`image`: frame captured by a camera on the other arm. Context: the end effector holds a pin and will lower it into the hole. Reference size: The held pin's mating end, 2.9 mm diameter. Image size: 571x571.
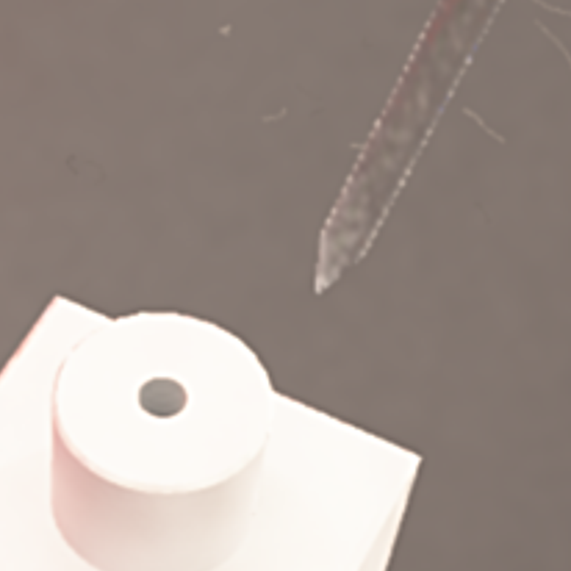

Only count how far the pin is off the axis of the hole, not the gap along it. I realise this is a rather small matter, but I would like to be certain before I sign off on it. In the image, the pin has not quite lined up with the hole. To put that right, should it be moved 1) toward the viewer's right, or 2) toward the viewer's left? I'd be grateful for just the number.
2
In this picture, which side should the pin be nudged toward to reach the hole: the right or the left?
It should be nudged toward the left.
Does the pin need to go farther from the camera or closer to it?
Farther from the camera, by 3.3 mm.
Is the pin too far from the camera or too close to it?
Too close to the camera, by 3.3 mm.
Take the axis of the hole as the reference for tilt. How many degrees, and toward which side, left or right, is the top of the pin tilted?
12 degrees, right
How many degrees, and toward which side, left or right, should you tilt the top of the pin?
12 degrees, left
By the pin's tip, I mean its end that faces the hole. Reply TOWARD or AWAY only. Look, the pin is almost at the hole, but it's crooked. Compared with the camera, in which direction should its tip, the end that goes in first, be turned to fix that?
AWAY
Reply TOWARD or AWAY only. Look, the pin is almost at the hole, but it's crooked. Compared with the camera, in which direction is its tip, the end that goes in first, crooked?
TOWARD
